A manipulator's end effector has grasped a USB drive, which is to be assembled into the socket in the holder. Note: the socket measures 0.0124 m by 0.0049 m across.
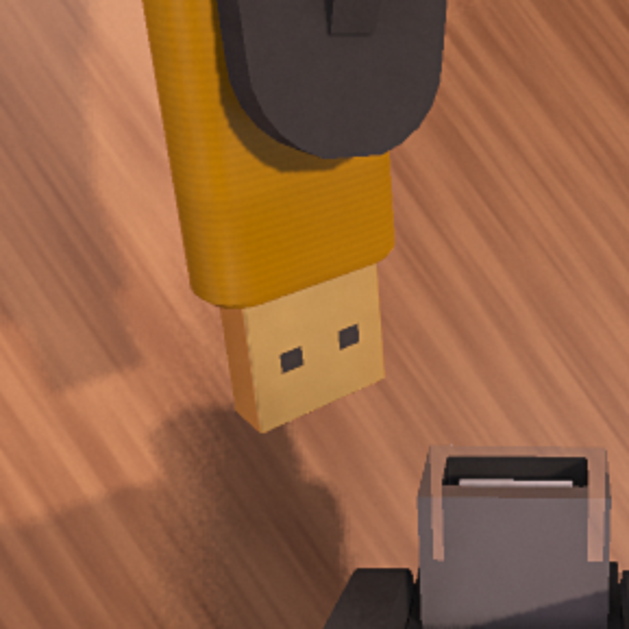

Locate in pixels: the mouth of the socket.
[516, 470]
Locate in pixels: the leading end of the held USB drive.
[312, 395]
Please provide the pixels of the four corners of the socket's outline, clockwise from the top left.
[447, 455], [587, 457], [589, 487], [440, 485]
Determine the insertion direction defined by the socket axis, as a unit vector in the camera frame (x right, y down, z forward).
[-0.01, 0.95, 0.31]
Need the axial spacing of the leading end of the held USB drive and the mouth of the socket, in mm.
6.4 mm
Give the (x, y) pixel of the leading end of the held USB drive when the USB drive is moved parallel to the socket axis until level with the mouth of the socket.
[317, 461]
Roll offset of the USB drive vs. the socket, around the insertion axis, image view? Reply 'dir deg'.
ccw 44
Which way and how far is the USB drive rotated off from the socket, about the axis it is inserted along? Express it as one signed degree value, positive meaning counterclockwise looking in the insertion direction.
+44°
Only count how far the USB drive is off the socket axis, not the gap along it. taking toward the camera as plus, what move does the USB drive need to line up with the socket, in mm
+3.9 mm
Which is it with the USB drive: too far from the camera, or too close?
Too far from the camera, 3.9 mm.
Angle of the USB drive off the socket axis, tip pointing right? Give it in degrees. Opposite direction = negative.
1
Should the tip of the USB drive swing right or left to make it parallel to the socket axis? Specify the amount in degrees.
left, 1°
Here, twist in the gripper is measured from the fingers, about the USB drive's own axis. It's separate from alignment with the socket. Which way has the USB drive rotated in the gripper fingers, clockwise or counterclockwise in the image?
Counterclockwise
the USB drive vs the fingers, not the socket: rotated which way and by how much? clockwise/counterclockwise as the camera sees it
counterclockwise, 9°
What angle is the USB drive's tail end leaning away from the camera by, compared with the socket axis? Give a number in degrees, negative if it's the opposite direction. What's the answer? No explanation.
-8
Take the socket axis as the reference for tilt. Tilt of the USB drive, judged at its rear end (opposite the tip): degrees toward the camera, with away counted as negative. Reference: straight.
8°
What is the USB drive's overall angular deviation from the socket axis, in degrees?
8°
